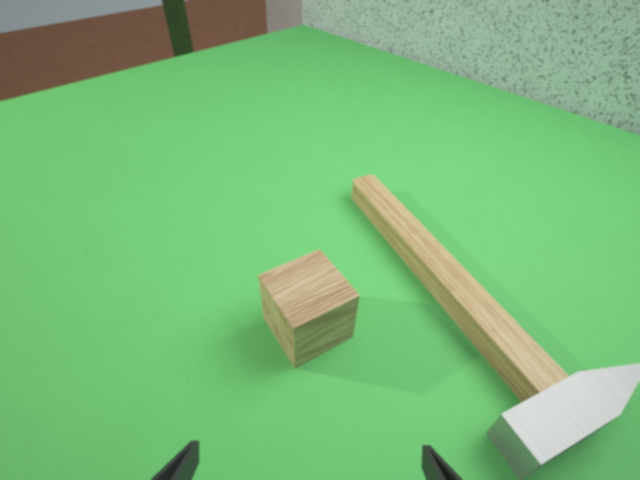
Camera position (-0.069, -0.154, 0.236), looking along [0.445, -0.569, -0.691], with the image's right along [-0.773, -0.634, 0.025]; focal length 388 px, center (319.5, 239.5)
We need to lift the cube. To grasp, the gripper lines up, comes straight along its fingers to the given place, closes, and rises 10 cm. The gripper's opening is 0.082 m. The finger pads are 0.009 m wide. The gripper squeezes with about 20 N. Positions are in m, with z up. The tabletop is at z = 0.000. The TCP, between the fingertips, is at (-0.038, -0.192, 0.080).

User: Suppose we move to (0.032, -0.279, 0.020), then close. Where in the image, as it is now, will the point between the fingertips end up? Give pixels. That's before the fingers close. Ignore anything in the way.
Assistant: (313, 305)

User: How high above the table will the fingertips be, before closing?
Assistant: 0.020 m

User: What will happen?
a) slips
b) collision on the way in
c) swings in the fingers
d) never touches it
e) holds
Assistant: e
